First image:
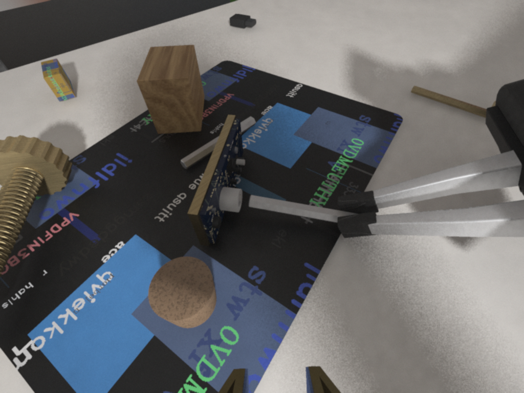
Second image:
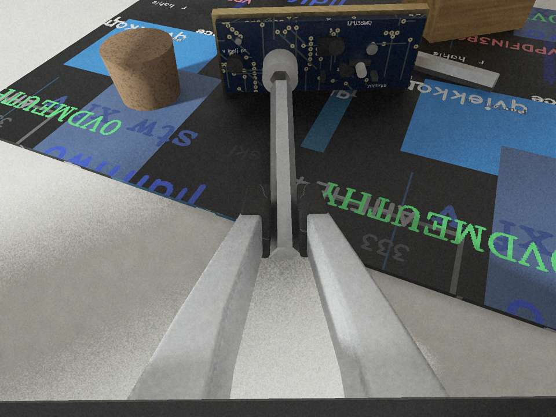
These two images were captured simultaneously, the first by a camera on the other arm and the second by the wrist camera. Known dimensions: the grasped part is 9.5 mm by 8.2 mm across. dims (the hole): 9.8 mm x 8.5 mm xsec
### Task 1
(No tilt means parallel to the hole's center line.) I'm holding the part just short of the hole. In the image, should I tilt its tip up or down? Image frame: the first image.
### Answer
Down
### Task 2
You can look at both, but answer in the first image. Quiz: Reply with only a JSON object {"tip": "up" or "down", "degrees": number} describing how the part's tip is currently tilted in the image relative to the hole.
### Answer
{"tip": "up", "degrees": 3}
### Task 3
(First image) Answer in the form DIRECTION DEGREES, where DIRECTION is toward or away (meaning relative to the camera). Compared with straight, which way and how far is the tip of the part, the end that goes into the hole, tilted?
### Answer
toward 4
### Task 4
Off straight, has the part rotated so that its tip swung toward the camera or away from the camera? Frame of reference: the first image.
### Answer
Toward the camera
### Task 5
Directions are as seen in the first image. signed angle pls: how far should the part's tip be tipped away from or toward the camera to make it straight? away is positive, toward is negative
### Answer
+4°
